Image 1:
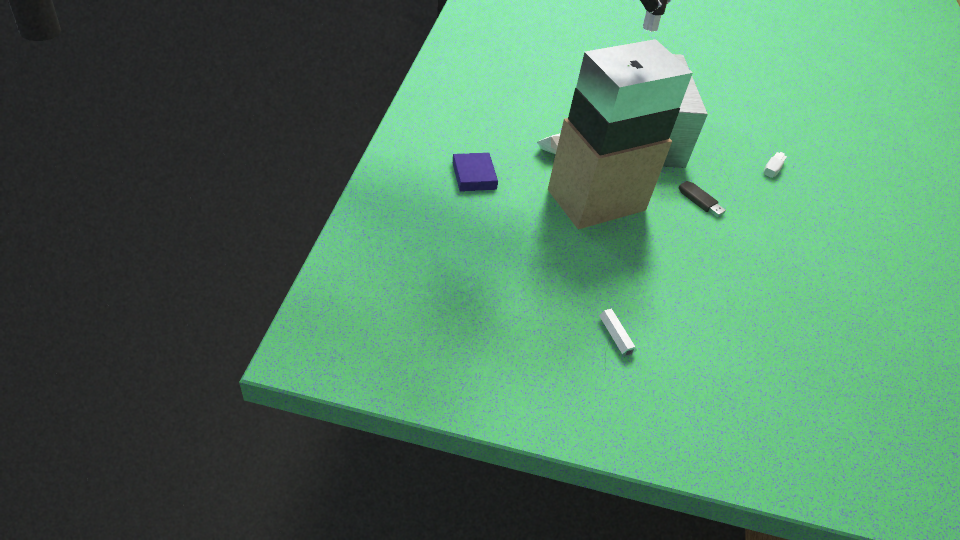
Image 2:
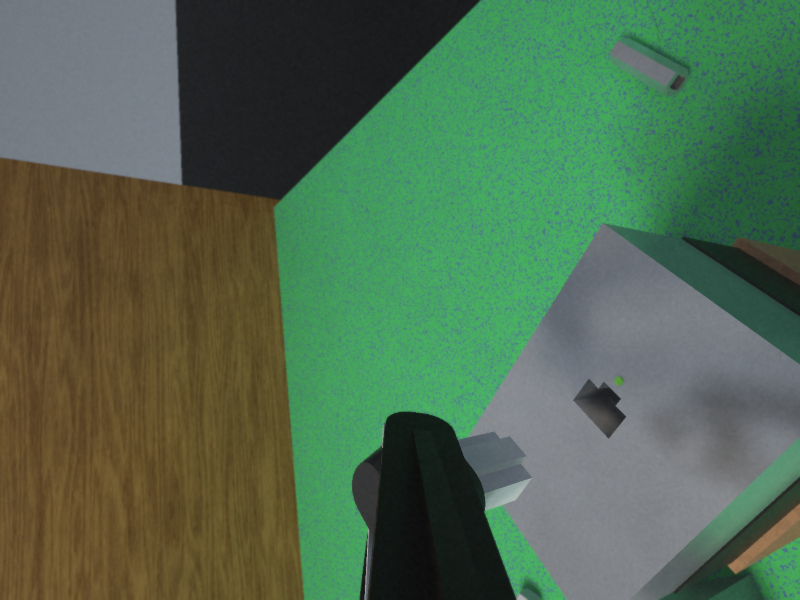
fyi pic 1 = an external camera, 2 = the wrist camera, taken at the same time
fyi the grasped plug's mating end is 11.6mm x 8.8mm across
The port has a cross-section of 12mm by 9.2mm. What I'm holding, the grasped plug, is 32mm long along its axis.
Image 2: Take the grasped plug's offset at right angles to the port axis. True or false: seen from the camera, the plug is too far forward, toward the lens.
False

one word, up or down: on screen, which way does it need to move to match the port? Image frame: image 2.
up

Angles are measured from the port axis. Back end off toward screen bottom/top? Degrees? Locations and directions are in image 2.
Toward screen bottom, 3°

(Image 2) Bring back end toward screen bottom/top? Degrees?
Toward screen top, 3°

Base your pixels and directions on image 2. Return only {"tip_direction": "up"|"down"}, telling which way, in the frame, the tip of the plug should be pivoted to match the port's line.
{"tip_direction": "down"}

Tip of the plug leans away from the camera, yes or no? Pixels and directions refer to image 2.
Yes

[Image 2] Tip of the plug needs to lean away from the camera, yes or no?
No

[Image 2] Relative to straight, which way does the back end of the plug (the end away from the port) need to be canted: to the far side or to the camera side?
Far side
